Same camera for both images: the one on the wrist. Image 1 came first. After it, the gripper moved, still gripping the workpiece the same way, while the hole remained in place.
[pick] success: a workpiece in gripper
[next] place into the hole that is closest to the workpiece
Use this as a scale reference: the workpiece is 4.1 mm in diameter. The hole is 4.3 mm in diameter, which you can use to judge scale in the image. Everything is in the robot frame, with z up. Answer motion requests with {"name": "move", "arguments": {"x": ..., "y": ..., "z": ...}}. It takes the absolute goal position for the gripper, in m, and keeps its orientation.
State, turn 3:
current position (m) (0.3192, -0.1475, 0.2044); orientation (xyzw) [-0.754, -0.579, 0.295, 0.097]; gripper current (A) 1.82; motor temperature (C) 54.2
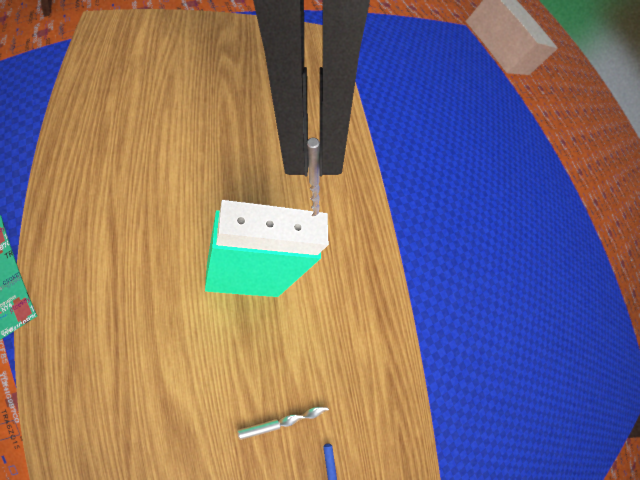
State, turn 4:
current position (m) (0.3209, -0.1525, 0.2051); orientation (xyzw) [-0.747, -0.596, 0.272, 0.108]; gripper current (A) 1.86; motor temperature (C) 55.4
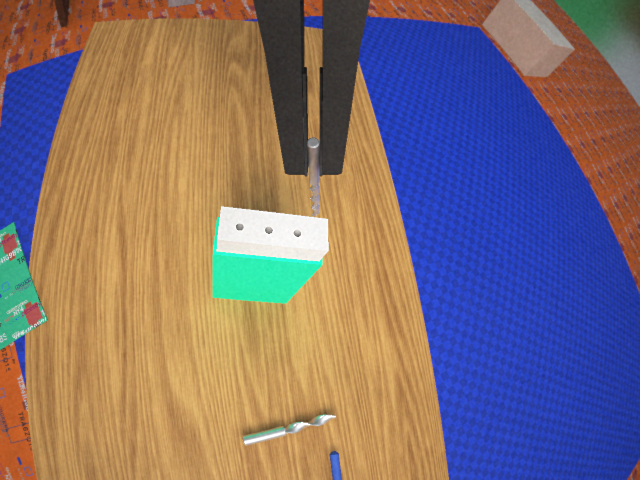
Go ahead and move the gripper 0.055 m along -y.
{"name": "move", "arguments": {"x": 0.3209, "y": -0.2075, "z": 0.2051}}
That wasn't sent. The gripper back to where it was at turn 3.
{"name": "move", "arguments": {"x": 0.3192, "y": -0.1475, "z": 0.2044}}
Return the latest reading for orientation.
[-0.747, -0.596, 0.272, 0.108]
